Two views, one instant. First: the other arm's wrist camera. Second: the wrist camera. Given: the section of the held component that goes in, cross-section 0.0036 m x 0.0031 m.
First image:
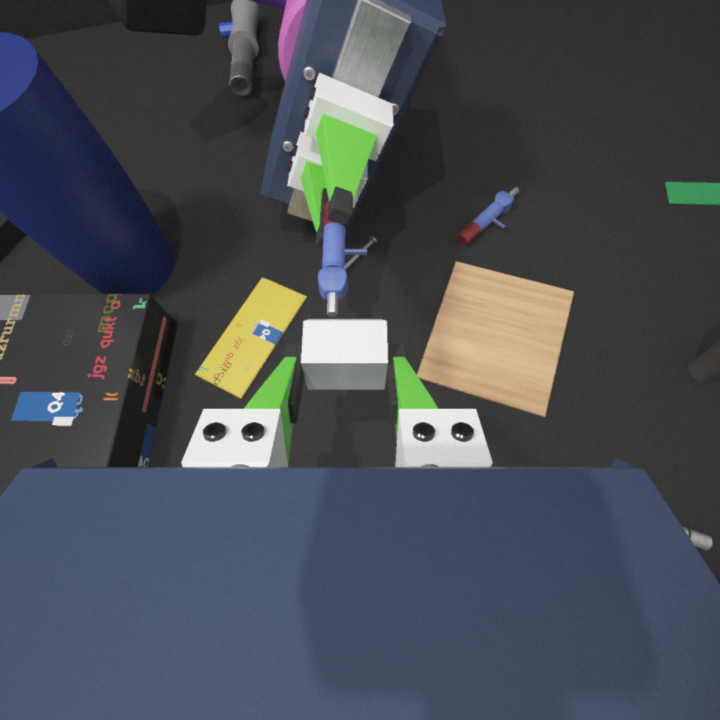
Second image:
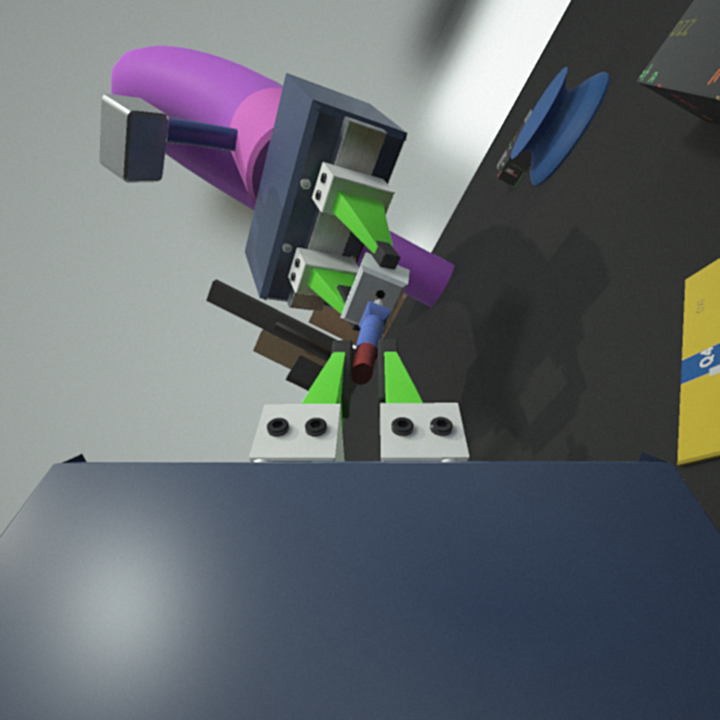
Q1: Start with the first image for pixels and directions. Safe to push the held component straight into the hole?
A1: Yes. It's lined up and straight, so slide it straight in.
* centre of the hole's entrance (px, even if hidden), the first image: [331, 335]
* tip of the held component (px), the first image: [332, 313]
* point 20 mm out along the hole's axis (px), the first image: [333, 285]
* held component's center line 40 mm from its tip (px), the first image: [334, 223]
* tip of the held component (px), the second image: [378, 303]
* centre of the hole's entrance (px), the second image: [380, 294]
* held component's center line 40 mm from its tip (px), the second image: [365, 358]
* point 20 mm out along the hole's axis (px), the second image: [375, 317]
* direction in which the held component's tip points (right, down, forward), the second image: [0.14, -0.55, 0.83]
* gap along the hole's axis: 8.2 mm
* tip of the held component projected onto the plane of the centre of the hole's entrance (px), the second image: [380, 294]
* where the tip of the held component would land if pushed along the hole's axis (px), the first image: [331, 335]
